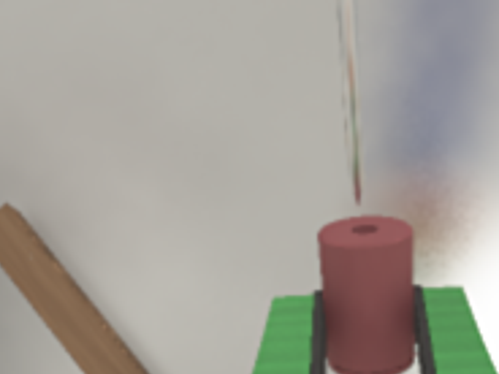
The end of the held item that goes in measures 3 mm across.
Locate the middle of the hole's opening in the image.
(364, 229)
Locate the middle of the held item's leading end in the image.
(358, 205)
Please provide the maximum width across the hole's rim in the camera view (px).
28 px
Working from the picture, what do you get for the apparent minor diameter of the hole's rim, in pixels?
9 px
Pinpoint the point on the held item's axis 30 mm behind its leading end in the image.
(347, 12)
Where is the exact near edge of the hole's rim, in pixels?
(365, 233)
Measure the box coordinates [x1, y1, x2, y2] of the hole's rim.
[350, 224, 378, 233]
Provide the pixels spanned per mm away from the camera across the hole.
2.0
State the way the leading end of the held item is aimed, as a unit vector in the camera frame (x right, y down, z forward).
[0.05, 0.89, 0.45]
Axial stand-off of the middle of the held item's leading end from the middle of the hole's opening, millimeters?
2 mm
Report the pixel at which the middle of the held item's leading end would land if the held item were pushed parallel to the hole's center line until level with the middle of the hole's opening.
(358, 215)
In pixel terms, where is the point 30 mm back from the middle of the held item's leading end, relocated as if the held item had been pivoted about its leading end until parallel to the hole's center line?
(347, 12)
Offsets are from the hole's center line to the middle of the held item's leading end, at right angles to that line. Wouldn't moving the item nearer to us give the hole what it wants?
Yes
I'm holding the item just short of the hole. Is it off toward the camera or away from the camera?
It's off away from the camera.
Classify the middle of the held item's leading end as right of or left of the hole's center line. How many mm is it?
left, 1 mm
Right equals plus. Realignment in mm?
1 mm
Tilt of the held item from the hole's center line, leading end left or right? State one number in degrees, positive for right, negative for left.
0.0
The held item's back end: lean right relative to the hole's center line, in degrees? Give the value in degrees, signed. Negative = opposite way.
0.0
